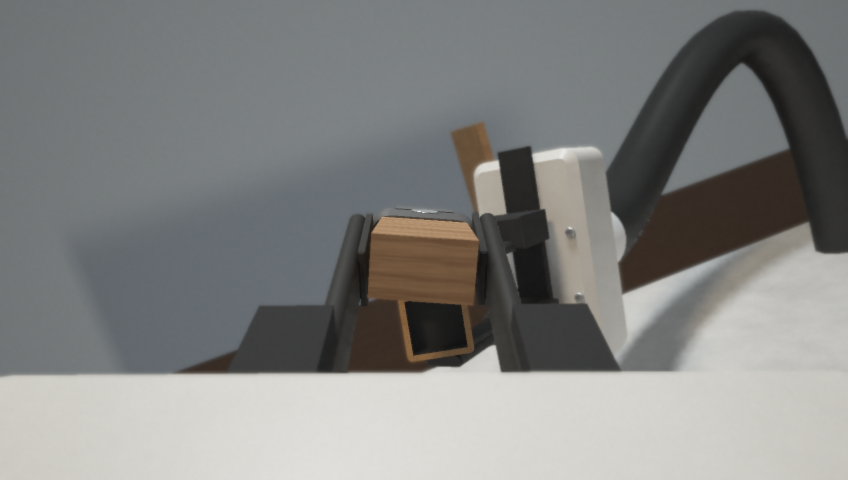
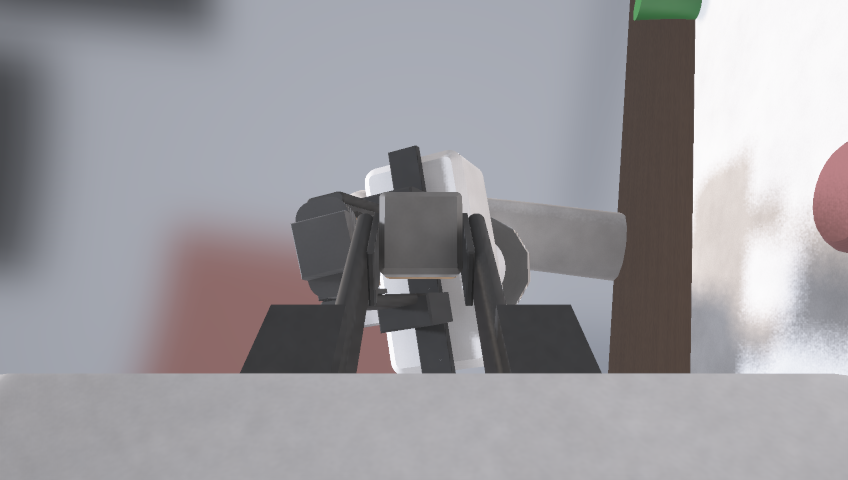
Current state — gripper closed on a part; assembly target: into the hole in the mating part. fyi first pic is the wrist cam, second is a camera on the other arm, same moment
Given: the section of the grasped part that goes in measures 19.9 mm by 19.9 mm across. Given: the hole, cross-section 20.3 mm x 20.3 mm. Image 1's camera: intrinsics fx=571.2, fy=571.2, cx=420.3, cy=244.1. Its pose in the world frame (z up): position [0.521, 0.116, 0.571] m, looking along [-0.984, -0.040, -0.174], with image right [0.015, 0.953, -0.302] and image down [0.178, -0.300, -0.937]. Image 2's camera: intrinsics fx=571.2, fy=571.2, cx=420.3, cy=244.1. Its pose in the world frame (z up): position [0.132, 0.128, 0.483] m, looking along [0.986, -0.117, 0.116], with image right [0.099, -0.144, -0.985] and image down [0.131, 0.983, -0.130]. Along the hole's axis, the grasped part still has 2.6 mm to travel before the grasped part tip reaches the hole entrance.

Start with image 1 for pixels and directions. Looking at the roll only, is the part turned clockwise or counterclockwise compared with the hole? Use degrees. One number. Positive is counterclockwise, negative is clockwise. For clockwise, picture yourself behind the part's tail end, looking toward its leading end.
-13
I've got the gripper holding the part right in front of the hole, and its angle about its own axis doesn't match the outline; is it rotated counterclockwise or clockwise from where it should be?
It's rotated 13° clockwise from where it should be.
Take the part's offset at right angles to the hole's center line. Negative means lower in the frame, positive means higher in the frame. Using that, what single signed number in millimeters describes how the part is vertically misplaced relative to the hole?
+32.9 mm
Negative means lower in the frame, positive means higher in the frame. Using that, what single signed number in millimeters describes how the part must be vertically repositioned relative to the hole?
-32.9 mm
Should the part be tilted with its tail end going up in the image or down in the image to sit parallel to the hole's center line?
Up
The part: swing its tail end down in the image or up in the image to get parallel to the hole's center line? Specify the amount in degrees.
Up, 4°
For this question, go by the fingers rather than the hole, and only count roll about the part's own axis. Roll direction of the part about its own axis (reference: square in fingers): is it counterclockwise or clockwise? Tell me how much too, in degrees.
Clockwise, 4°
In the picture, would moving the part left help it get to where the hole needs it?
No
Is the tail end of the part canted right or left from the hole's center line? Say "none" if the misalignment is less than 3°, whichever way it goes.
none
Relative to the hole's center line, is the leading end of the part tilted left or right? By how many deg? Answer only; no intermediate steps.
Left, 1°
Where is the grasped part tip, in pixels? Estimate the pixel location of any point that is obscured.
(422, 235)
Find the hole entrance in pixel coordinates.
(436, 324)
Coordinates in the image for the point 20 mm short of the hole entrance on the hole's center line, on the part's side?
(436, 338)
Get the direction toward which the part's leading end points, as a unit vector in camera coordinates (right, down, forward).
[0.00, -0.15, 0.99]
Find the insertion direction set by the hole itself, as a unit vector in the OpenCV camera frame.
[0.02, -0.08, 1.00]
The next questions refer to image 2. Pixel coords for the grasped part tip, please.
(323, 244)
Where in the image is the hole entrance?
(420, 241)
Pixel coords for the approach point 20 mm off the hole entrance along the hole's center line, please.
(420, 248)
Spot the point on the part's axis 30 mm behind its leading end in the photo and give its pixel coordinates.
(341, 253)
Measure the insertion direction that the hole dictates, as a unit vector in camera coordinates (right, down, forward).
[0.00, -0.12, -0.99]
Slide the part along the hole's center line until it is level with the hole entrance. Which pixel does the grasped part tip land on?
(321, 243)
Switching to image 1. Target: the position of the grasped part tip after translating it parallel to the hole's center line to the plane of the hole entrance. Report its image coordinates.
(422, 234)
